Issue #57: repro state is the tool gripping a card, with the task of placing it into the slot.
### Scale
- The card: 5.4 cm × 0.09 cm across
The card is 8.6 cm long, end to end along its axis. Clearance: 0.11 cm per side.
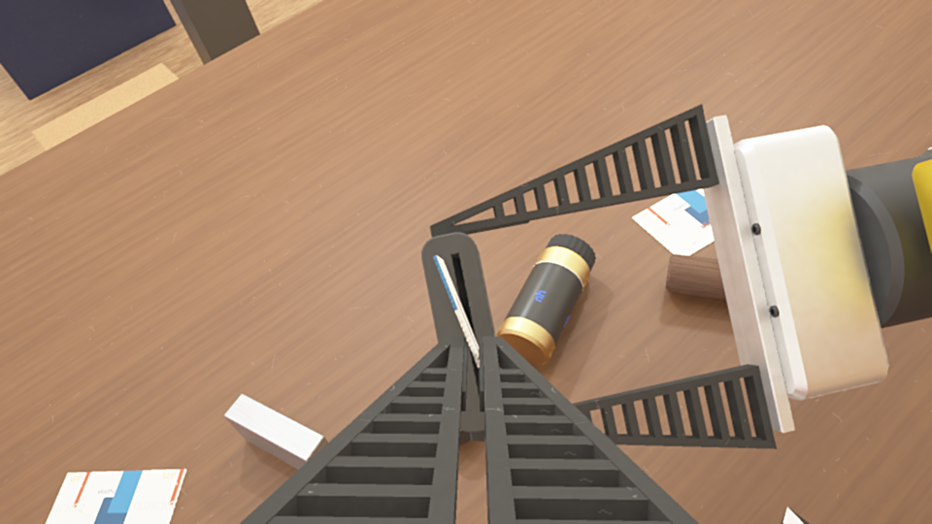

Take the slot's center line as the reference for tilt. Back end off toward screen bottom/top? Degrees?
Toward screen bottom, 2°
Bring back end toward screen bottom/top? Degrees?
Toward screen top, 2°
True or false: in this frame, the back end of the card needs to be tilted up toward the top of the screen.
True
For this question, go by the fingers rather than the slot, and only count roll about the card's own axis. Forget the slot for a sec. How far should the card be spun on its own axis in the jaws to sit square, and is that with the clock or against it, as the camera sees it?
23 degrees with the clock
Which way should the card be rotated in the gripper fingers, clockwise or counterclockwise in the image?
Clockwise
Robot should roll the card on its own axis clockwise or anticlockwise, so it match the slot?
clockwise
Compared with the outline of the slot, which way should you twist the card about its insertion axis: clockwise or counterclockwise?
Twist it clockwise.
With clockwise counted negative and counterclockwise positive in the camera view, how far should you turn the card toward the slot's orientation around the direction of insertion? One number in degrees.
-11°
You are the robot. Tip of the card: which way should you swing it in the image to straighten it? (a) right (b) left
a
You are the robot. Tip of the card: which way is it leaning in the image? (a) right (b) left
b
